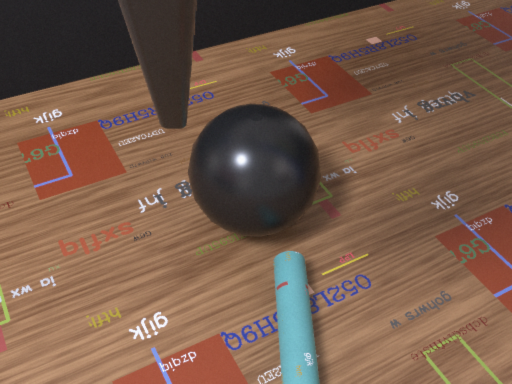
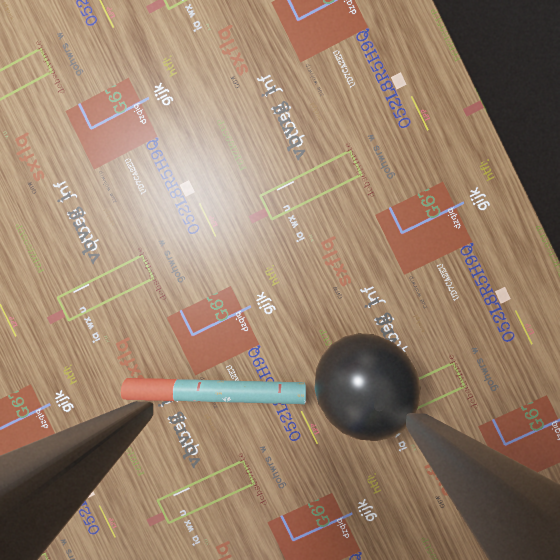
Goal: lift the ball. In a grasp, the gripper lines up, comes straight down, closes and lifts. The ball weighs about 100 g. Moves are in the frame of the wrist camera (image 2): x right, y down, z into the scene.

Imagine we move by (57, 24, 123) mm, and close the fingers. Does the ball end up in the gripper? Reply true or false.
true

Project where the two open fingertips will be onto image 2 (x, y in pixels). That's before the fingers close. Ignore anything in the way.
(298, 373) and (417, 378)

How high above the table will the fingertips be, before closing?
18 mm

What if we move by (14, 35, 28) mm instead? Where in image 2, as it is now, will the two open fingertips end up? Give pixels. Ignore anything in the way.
(211, 462) and (413, 472)

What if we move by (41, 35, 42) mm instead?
(274, 446) and (458, 455)
